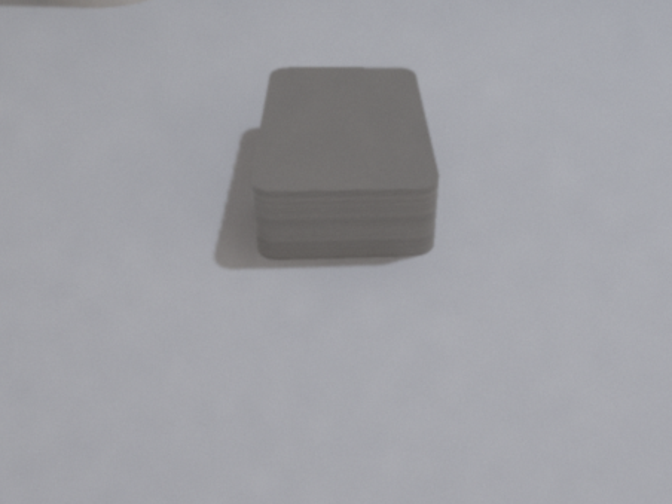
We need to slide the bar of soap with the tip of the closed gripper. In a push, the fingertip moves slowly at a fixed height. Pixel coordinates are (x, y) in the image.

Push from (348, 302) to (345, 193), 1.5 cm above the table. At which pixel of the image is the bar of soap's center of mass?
(345, 151)

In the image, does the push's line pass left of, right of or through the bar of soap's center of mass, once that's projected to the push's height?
Through it

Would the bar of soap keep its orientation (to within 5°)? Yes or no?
Yes
